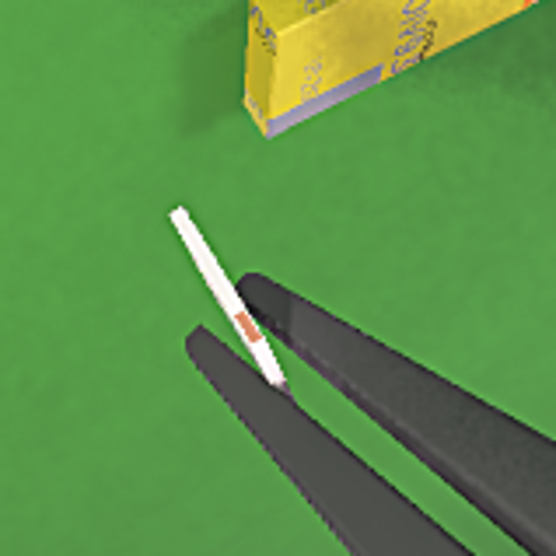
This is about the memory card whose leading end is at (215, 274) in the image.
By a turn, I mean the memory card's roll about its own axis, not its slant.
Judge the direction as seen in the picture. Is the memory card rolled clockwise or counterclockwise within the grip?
clockwise

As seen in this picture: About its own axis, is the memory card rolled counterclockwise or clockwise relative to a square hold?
clockwise

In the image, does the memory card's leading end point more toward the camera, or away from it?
toward

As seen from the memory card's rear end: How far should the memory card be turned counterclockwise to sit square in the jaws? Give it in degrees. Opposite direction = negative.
-17
